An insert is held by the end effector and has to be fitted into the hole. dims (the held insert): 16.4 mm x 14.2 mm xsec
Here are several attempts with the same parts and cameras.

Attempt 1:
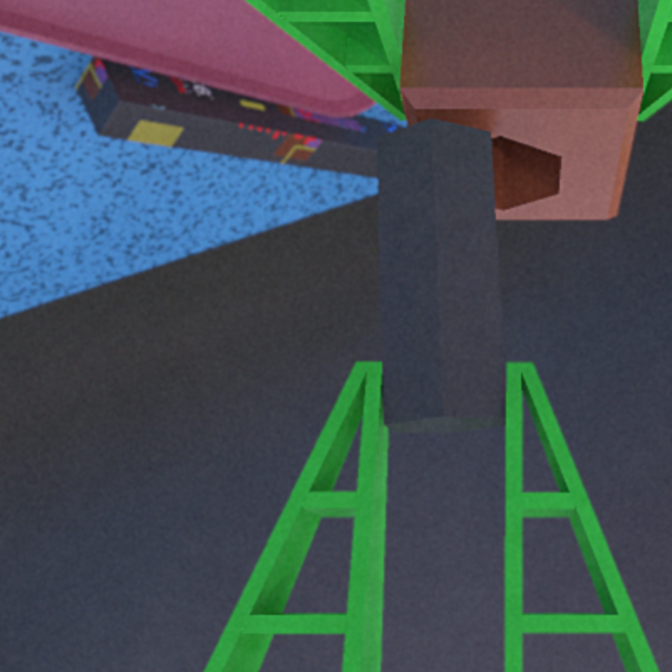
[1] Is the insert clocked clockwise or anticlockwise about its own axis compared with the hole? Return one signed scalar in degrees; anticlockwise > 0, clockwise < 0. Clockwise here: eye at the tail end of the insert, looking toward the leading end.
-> -1
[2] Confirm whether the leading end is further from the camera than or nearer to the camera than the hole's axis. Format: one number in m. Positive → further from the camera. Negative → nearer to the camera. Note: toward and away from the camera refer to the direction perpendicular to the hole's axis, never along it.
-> -0.0089
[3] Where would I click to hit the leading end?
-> [436, 149]
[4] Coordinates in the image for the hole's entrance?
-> [501, 176]
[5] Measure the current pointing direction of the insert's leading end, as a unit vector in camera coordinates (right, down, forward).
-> [-0.06, -0.98, 0.21]

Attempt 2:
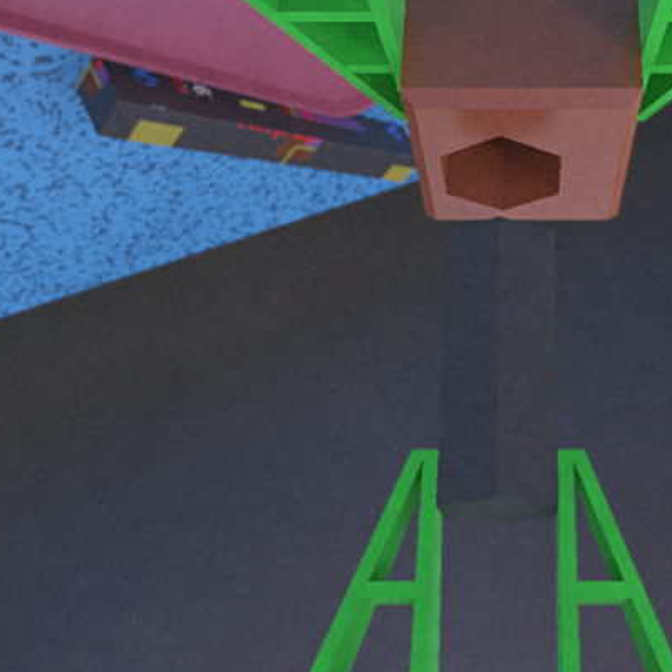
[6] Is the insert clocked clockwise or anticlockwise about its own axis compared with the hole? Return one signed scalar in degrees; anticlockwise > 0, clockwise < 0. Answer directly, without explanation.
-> 0
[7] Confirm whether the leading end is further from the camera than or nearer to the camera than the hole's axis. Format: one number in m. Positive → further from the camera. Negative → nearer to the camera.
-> 0.0000
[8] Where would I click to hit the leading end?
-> [501, 246]
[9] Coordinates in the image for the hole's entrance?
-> [501, 176]
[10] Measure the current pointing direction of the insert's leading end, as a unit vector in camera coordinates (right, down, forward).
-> [0.00, -0.93, 0.36]

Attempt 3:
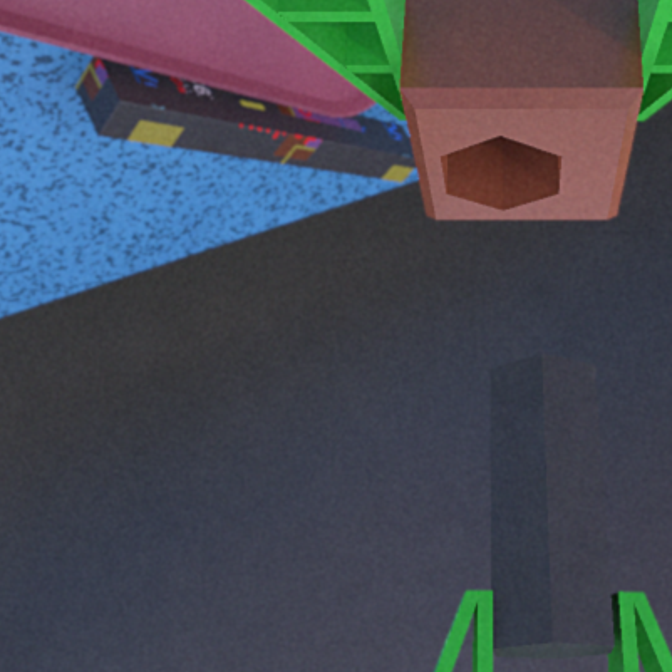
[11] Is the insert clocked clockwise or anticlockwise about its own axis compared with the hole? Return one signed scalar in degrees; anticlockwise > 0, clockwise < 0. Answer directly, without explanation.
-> 2
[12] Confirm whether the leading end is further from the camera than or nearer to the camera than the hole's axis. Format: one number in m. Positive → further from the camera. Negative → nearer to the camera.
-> 0.0094
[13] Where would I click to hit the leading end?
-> [543, 379]
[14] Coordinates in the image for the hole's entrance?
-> [501, 176]
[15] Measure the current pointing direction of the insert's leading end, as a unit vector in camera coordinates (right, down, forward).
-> [-0.02, -0.89, 0.45]

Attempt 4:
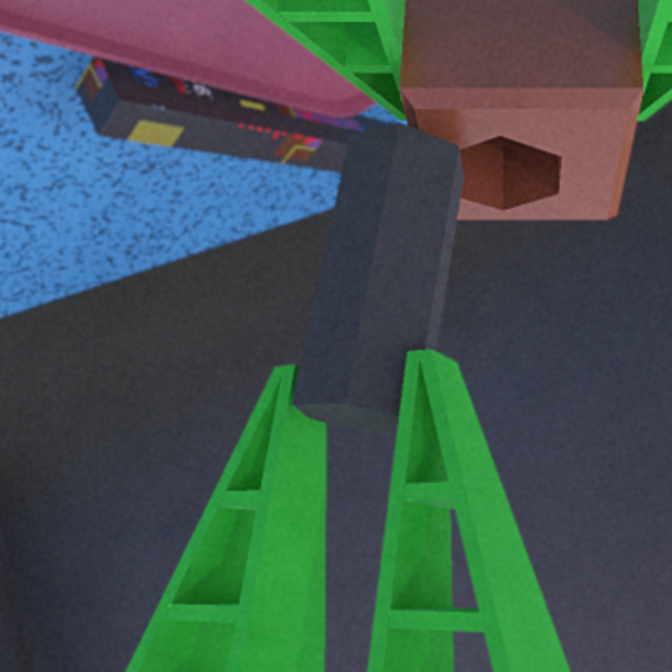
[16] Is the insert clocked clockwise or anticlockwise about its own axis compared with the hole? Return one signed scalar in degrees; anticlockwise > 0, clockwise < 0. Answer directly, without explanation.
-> 0
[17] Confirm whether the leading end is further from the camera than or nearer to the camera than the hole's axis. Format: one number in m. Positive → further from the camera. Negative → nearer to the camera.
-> -0.0055
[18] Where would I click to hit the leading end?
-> [408, 156]
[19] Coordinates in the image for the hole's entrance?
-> [501, 176]
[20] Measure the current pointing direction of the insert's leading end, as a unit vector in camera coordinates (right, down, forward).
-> [0.12, -0.95, 0.30]

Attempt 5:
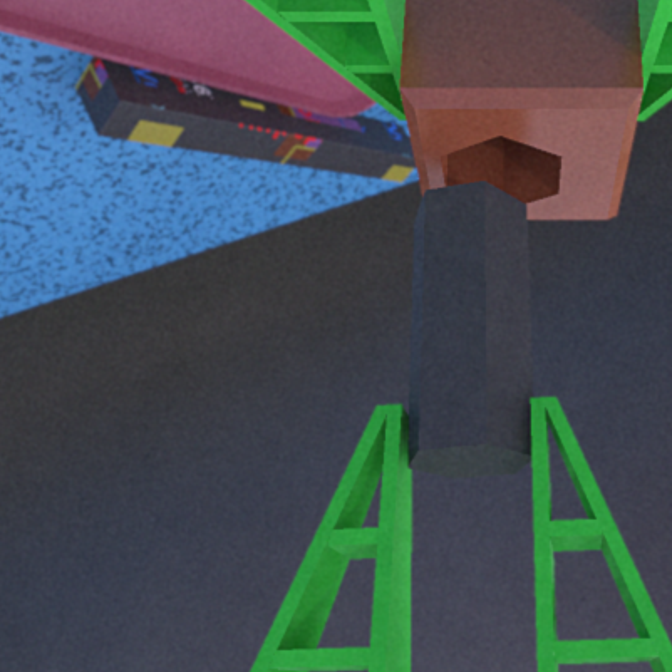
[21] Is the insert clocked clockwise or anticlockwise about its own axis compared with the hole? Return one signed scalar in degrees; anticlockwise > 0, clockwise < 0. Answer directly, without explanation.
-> -17
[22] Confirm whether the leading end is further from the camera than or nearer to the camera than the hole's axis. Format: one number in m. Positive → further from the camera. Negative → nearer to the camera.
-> 0.0016
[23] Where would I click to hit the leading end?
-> [469, 213]
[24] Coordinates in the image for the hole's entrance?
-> [501, 176]
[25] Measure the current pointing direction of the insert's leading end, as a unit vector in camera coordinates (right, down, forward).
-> [-0.03, -0.92, 0.40]

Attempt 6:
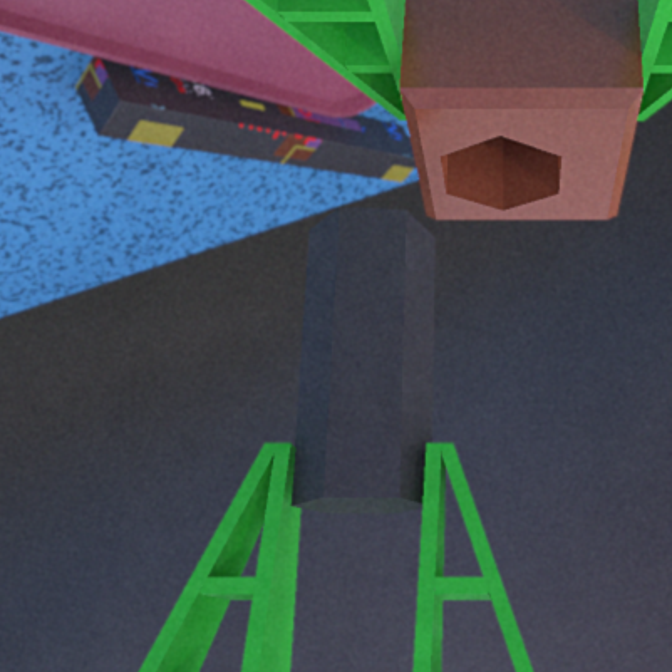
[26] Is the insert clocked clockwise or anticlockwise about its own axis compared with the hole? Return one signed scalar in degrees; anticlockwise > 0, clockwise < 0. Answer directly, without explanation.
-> 20
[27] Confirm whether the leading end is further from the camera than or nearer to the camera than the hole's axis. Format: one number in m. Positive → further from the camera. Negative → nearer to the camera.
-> -0.0010
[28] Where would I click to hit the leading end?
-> [373, 233]
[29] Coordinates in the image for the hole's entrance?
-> [501, 176]
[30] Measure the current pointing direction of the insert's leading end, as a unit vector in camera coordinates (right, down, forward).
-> [-0.02, -0.95, 0.32]

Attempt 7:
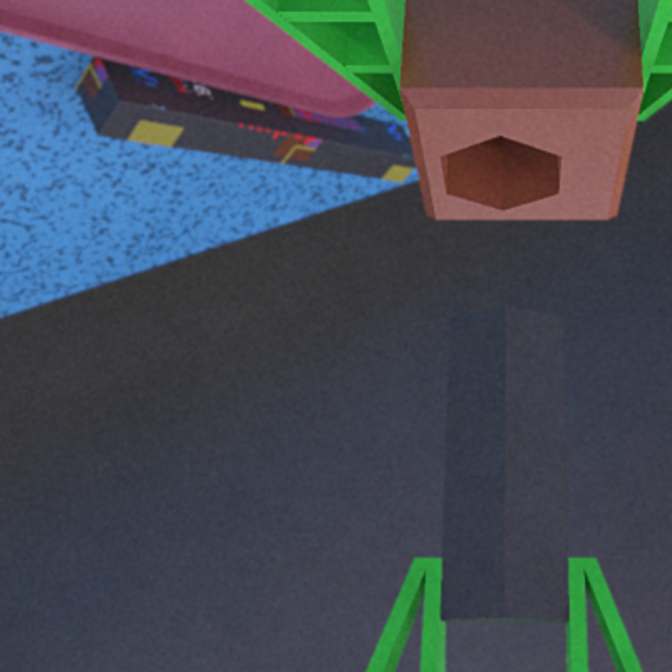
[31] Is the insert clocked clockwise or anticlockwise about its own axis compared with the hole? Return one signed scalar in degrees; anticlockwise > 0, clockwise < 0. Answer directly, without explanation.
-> 0
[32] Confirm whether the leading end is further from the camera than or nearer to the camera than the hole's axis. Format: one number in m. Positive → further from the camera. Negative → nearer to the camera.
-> -0.0005
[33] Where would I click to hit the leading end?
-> [507, 330]
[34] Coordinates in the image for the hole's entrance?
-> [501, 176]
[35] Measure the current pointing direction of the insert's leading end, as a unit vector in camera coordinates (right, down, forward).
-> [0.00, -0.93, 0.36]

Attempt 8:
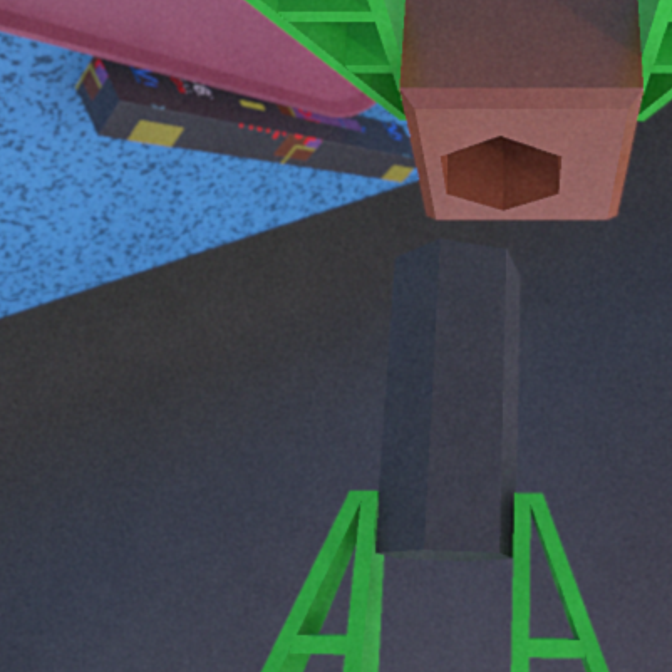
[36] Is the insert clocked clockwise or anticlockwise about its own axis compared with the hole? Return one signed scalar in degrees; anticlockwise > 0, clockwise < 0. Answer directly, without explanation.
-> 12
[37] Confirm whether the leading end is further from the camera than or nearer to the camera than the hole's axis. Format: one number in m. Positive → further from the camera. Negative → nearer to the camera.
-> -0.0049
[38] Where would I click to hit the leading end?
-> [459, 266]
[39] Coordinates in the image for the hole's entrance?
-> [501, 176]
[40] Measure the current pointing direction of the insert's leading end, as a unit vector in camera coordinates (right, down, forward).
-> [0.02, -0.95, 0.32]
